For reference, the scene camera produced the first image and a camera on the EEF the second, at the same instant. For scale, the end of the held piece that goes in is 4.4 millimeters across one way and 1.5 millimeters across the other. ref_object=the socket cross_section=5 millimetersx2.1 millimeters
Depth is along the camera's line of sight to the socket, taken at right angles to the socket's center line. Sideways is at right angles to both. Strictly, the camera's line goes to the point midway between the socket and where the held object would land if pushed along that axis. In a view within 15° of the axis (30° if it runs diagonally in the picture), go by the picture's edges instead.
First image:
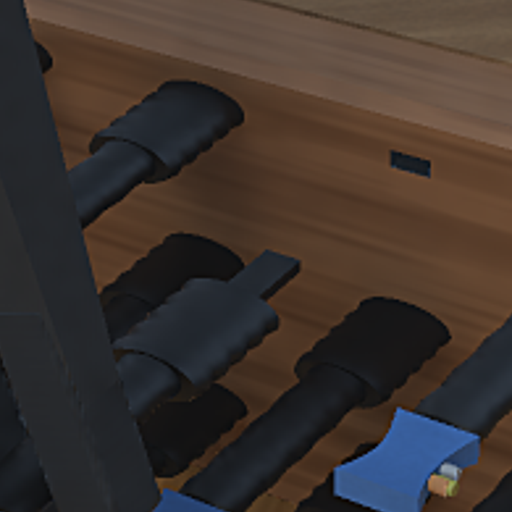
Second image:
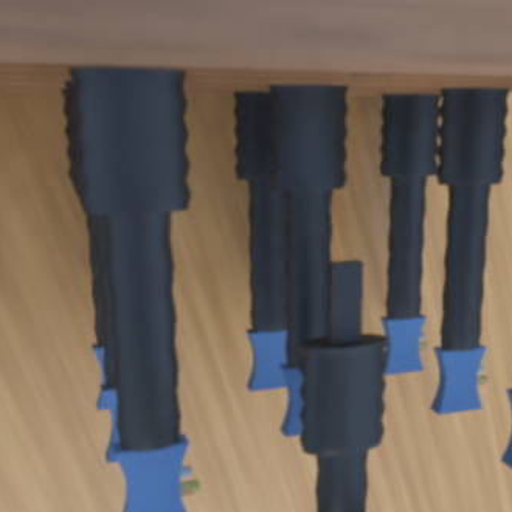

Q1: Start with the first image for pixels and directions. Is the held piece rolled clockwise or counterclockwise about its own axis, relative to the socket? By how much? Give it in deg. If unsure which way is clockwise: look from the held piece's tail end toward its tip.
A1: counterclockwise, 0.1 degrees

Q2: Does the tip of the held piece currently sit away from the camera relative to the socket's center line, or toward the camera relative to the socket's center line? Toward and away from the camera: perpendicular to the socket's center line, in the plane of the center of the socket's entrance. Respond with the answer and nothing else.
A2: away

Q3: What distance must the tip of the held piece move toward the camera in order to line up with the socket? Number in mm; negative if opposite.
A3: +2
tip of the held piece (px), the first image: [283, 260]
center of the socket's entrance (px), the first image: [409, 163]
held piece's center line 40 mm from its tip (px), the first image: [71, 442]
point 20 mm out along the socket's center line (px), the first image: [317, 243]
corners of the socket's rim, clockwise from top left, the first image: [390, 150], [429, 161], [429, 177], [390, 166]
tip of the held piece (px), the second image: [345, 261]
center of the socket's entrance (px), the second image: [370, 75]
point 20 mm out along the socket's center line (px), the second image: [366, 239]
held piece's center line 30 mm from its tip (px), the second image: [342, 471]
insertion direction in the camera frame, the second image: [0.00, -0.97, -0.25]
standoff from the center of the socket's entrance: 23 mm
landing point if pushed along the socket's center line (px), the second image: [348, 75]
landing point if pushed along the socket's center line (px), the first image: [391, 167]
